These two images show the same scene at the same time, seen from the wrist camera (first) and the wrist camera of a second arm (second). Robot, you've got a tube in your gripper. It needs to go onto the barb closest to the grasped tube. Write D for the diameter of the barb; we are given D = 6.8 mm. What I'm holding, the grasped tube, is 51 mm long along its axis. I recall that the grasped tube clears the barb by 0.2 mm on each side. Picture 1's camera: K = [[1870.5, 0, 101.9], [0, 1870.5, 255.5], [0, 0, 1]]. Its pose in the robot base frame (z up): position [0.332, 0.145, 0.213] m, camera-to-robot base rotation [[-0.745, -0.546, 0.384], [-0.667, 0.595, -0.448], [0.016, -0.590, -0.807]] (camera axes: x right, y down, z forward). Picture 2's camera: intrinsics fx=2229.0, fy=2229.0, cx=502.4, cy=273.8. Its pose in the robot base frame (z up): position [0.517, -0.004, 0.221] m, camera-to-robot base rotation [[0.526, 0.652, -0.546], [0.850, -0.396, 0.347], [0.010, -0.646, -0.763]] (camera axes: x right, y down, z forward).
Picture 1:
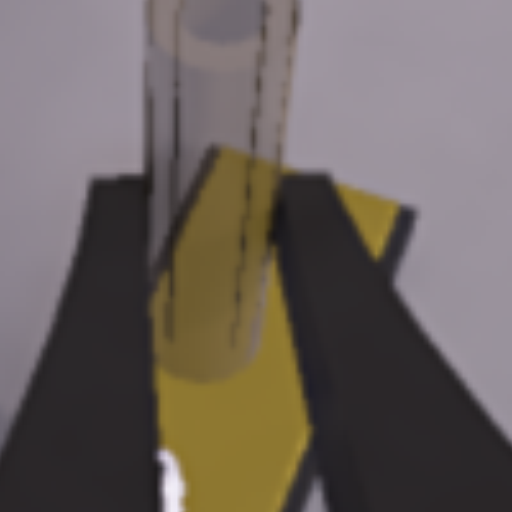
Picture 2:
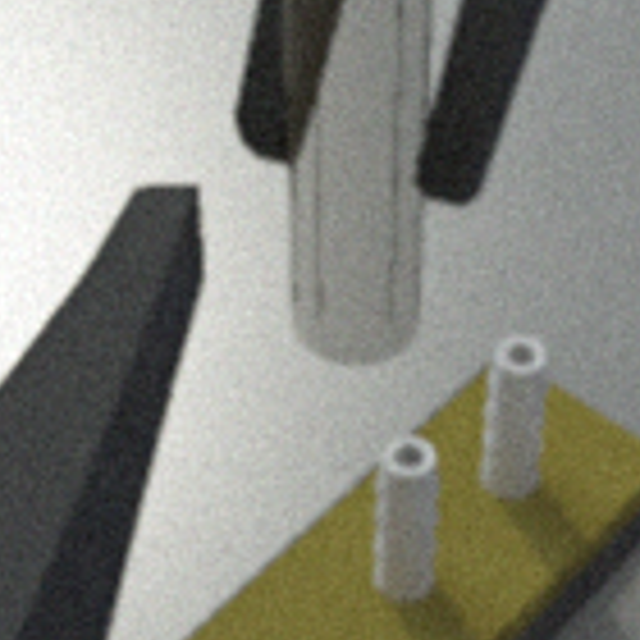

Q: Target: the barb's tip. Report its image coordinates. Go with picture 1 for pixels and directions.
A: x=152, y=469

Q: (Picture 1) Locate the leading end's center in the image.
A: x=201, y=331

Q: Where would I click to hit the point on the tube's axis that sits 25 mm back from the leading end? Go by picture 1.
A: x=210, y=195

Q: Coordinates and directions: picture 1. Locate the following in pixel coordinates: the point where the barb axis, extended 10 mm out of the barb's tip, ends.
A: x=153, y=428

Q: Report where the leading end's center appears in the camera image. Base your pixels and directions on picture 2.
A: x=355, y=319

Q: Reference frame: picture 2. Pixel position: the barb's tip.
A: x=409, y=456

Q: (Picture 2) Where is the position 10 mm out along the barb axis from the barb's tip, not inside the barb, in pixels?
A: x=411, y=395

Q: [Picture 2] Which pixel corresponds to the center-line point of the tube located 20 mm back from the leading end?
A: x=357, y=170

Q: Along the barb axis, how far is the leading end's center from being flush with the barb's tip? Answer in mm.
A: 24 mm

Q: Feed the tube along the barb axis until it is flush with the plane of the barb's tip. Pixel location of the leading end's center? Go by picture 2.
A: x=354, y=473

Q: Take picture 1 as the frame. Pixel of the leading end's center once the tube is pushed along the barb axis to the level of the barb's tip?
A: x=194, y=437

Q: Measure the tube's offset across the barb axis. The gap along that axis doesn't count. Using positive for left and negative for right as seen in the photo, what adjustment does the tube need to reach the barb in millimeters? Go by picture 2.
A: -6 mm

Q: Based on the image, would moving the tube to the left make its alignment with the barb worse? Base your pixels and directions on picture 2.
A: Yes

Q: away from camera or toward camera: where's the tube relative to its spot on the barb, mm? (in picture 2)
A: toward camera, 2 mm

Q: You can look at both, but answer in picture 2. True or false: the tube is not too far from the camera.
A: True

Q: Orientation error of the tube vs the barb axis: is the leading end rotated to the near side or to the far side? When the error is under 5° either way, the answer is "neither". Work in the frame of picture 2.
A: neither

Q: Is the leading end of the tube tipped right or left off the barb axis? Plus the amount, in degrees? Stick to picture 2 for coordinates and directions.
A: 0.0°
